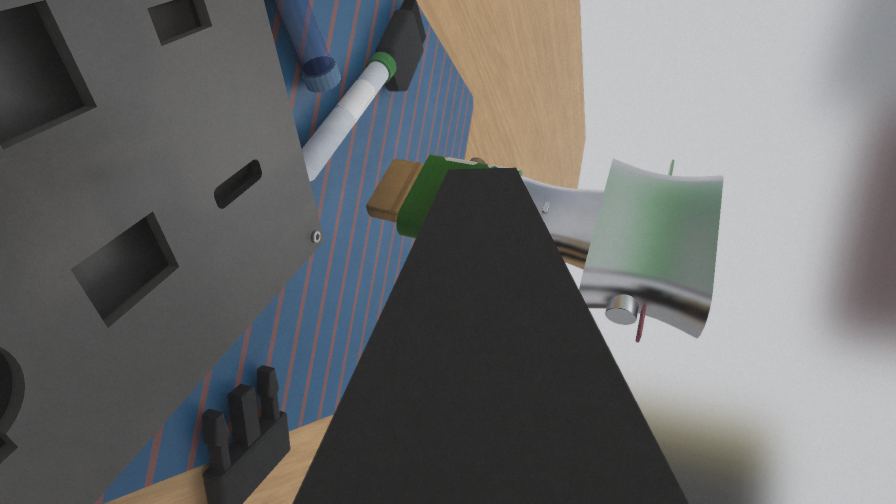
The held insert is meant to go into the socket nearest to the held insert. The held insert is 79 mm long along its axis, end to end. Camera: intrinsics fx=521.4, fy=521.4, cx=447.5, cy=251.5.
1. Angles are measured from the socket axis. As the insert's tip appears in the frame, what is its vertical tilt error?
Tip tilted up
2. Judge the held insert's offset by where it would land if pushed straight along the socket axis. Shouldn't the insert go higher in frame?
No
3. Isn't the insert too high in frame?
Yes
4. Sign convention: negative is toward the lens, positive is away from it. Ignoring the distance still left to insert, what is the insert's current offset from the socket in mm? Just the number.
-2.9
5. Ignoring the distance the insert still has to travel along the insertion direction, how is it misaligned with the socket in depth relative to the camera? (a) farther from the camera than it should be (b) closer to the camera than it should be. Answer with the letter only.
b
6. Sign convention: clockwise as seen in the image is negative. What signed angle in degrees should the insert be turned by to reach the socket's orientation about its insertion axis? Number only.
-16
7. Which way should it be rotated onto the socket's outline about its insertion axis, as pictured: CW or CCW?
CW
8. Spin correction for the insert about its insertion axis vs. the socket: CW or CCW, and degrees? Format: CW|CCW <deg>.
CW 16
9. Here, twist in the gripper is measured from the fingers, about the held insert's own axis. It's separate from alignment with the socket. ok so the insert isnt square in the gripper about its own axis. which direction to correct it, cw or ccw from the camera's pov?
cw
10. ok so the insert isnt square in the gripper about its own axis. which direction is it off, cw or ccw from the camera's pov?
ccw
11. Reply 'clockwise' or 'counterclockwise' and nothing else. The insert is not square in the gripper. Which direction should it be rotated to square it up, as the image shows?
clockwise
